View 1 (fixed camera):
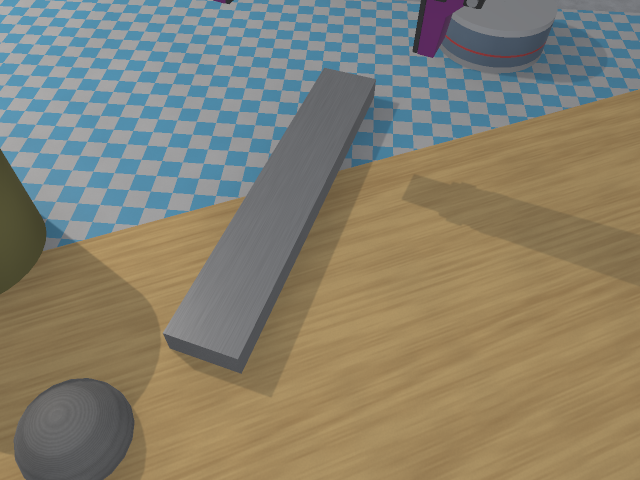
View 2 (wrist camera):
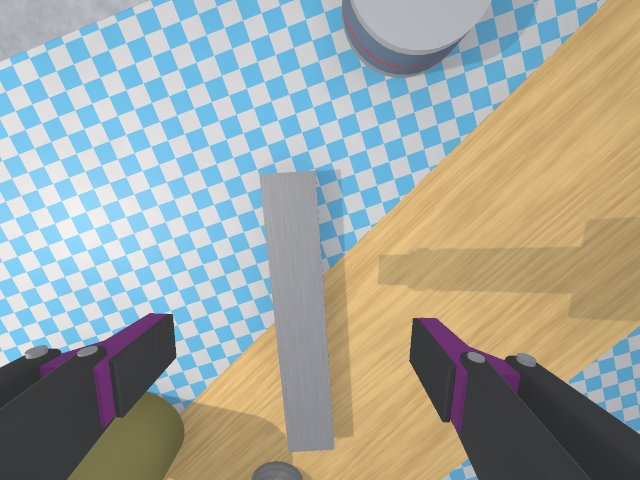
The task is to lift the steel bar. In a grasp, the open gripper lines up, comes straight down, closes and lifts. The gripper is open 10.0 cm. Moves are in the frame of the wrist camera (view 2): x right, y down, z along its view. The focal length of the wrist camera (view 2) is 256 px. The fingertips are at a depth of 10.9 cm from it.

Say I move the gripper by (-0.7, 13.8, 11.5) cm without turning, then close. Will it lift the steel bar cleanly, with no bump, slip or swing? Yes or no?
No
